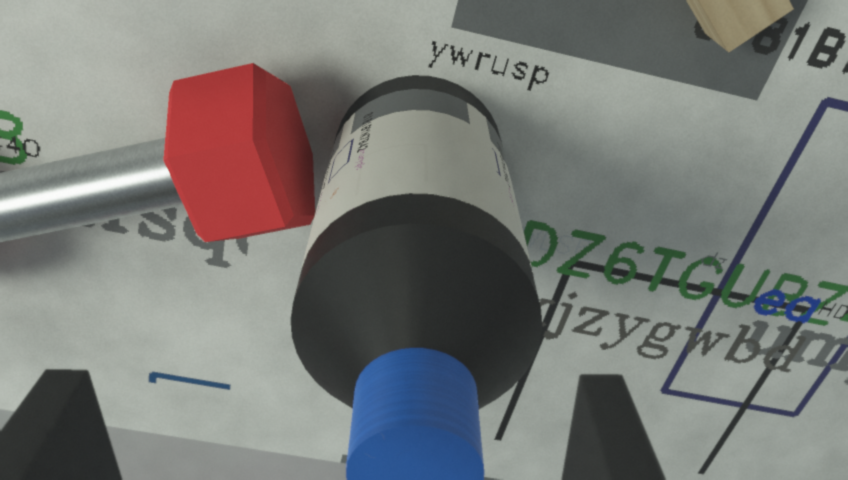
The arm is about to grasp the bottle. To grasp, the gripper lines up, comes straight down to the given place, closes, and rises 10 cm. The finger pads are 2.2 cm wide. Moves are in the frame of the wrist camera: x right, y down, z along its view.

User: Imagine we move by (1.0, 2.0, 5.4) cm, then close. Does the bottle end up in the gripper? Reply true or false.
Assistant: true

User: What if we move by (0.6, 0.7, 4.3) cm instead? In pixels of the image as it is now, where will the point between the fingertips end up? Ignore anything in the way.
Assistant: (397, 410)

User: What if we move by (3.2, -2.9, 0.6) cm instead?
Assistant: (573, 215)

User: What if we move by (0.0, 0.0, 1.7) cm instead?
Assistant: (352, 403)
